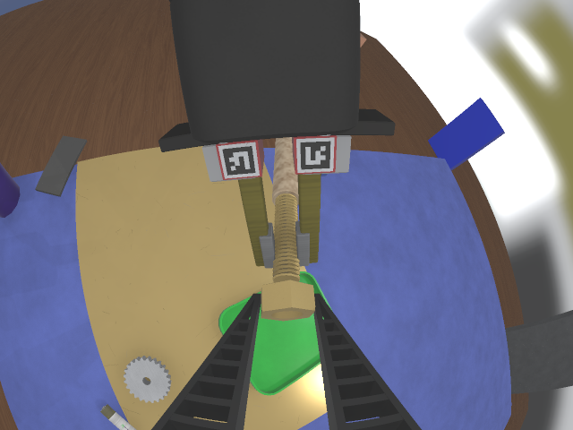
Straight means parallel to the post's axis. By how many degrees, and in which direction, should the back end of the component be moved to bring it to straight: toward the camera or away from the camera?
2°, toward the camera
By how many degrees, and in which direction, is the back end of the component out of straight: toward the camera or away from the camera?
2°, away from the camera
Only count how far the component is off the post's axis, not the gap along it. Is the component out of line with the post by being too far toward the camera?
Yes
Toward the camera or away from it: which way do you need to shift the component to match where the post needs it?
Away
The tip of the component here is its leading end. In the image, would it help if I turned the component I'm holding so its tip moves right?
Yes
